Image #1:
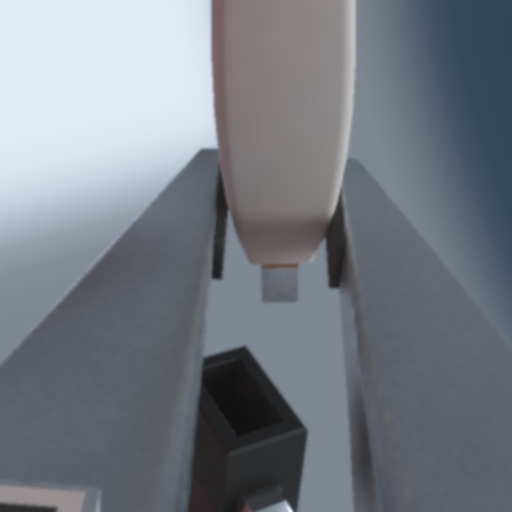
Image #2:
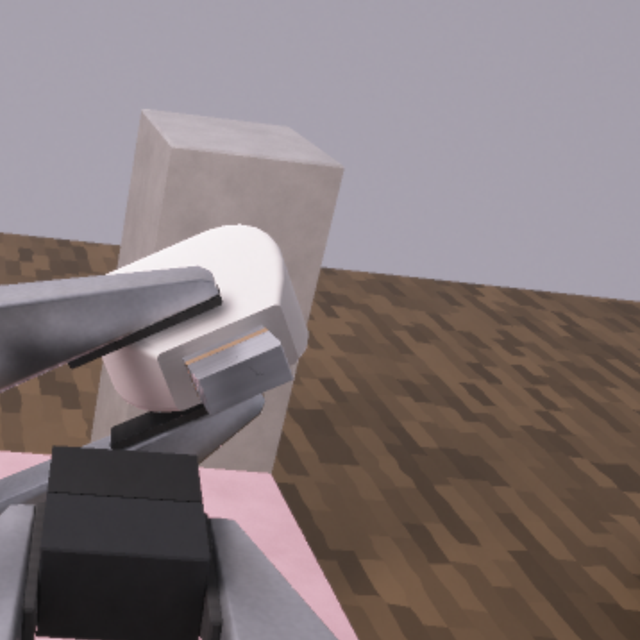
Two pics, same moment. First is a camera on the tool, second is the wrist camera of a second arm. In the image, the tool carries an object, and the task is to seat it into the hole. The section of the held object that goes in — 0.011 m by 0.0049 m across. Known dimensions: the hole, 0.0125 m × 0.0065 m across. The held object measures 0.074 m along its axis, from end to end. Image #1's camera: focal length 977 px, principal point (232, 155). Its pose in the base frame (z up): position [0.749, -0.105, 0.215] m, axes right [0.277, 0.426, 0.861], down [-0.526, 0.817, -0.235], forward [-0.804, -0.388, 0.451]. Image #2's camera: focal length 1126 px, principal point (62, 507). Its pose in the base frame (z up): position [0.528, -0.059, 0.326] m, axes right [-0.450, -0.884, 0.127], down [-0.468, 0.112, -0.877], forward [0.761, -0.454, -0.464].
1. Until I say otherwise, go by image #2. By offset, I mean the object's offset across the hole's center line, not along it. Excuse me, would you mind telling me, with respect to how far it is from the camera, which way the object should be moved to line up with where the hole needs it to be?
Farther from the camera

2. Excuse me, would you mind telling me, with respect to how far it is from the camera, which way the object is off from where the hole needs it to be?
Too near the camera

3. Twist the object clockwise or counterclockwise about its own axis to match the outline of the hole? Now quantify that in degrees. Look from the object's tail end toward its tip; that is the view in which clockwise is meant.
Counterclockwise, 26°

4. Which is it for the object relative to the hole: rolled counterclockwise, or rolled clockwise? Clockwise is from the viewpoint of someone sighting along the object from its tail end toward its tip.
Clockwise

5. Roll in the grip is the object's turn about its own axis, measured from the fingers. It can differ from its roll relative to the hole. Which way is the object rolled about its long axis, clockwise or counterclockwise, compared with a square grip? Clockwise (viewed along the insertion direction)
Counterclockwise

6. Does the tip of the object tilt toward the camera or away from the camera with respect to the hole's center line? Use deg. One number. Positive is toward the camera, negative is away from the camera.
7

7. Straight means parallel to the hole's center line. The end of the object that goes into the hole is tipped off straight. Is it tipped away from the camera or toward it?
toward

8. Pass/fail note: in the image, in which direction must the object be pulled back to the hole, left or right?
Left

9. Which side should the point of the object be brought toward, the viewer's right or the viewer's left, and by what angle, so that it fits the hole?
The viewer's left, 7°
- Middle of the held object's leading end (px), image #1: (278, 275)
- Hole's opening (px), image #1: (237, 395)
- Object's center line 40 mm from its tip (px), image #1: (277, 36)
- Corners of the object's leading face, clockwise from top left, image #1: (260, 250), (292, 249), (296, 302), (262, 302)
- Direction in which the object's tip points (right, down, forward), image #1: [0.03, 0.78, 0.62]
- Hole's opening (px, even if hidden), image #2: (121, 489)
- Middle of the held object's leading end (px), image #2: (246, 379)
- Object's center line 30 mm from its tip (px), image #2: (202, 327)
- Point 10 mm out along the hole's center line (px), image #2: (121, 453)
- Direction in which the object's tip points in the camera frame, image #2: [0.06, 0.36, -0.93]
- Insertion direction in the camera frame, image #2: [-0.05, 0.49, -0.87]
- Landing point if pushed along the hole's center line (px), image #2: (250, 399)
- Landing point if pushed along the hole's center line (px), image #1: (274, 307)
